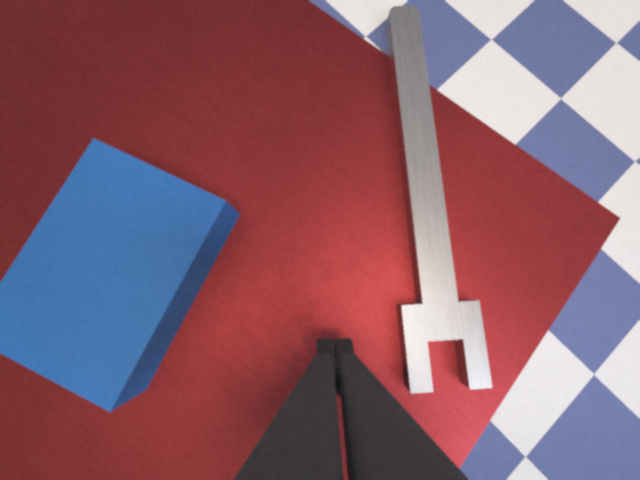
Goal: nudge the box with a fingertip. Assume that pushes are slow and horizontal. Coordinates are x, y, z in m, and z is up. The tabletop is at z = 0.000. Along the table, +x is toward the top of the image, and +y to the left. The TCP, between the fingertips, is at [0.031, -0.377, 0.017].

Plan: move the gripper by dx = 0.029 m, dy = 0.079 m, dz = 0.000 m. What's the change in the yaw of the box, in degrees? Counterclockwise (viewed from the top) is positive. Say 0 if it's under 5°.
0

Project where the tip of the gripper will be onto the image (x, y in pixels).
[145, 277]

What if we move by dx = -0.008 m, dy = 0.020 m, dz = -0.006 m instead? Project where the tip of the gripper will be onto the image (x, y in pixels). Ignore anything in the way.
[287, 365]

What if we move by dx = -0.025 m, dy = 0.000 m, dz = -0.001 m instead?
[334, 413]

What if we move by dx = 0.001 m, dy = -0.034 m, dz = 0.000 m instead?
[416, 347]

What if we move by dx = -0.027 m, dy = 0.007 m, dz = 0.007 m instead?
[316, 429]

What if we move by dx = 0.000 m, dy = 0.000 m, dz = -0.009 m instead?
[333, 344]
